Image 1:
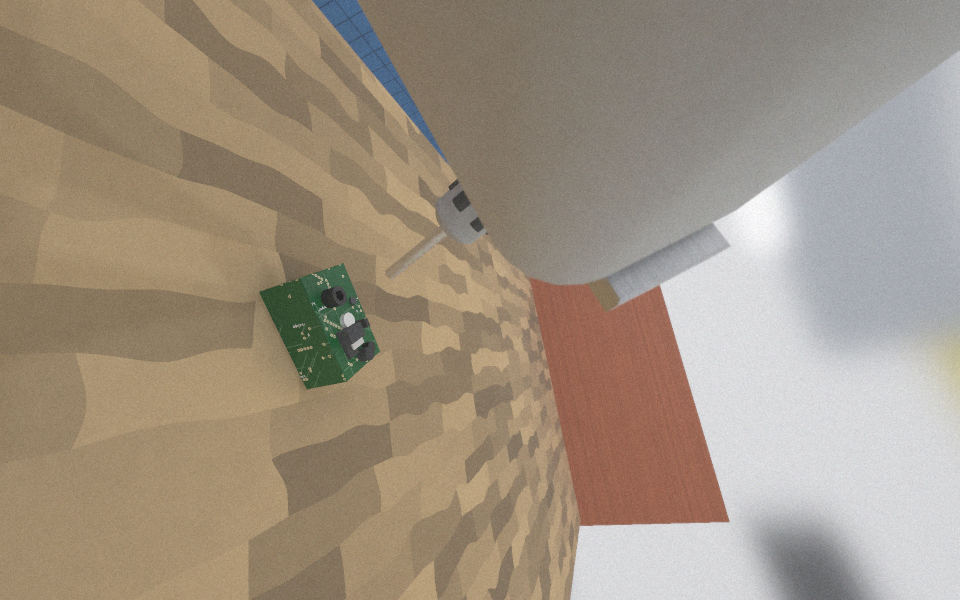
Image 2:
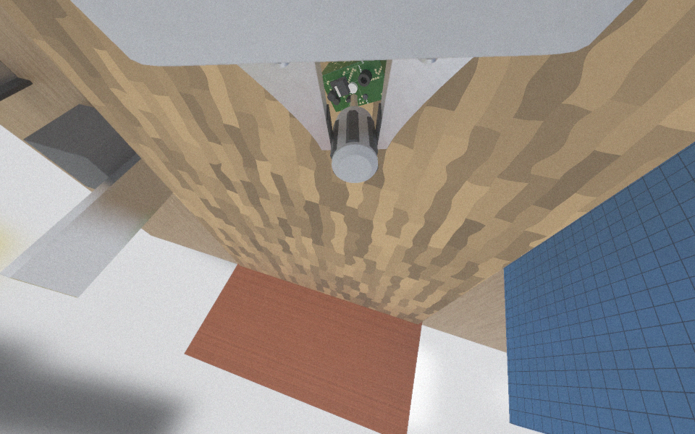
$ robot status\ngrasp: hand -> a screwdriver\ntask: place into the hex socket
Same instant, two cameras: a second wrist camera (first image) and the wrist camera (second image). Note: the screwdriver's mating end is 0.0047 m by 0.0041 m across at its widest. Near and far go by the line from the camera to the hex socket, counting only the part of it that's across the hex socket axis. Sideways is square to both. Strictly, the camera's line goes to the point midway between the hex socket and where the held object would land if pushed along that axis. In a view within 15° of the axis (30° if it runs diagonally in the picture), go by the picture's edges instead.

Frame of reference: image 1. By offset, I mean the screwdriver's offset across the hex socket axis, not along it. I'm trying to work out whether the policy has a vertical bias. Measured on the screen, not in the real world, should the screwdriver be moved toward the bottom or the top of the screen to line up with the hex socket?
Bottom
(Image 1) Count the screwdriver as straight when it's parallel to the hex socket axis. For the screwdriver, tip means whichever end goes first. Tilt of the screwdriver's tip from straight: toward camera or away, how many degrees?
Away, 4°
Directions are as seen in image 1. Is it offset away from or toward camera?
Toward
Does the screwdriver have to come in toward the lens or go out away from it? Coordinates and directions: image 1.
out
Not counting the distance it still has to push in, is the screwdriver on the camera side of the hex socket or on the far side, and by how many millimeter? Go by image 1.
On the camera side, 3 mm.
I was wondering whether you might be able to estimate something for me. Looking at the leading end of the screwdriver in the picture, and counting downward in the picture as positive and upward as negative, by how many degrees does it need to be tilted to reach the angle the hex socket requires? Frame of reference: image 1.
-19°
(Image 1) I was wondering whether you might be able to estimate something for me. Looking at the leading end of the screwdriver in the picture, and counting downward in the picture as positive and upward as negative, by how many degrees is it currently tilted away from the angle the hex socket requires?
+19°
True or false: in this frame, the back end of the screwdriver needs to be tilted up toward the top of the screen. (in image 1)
False
